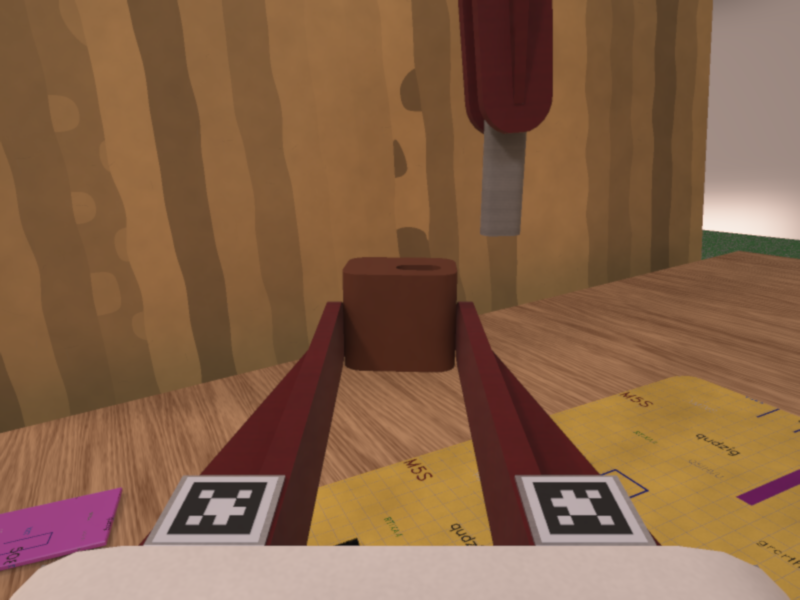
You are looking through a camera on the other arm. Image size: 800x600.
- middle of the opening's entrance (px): (418, 267)
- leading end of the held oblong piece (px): (499, 233)
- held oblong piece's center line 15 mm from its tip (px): (502, 187)
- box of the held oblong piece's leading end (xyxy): [480, 230, 519, 236]
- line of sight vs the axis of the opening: 78.0 deg
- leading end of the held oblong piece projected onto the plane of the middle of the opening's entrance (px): (498, 263)
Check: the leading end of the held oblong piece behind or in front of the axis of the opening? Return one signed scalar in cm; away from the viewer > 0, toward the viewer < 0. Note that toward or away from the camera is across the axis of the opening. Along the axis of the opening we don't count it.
0.9
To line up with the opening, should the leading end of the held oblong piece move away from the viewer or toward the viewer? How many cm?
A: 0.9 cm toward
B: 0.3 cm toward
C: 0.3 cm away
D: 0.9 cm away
A
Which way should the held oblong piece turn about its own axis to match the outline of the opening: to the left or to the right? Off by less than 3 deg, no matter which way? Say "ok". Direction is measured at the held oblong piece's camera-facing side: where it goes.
left
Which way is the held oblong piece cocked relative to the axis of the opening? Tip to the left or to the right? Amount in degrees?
0.1 deg right
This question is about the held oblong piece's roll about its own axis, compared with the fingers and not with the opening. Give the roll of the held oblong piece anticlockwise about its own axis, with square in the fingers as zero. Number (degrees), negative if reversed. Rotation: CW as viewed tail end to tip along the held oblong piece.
-6.4
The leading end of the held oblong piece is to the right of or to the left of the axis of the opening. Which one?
right
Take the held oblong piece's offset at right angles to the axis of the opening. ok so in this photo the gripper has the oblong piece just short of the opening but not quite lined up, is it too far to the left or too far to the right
too far to the right
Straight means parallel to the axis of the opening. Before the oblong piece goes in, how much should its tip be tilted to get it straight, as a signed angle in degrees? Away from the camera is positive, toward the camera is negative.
-5.4°
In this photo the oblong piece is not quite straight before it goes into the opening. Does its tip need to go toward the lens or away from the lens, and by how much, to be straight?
Toward the lens, 5.4°
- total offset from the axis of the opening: 2.8 cm
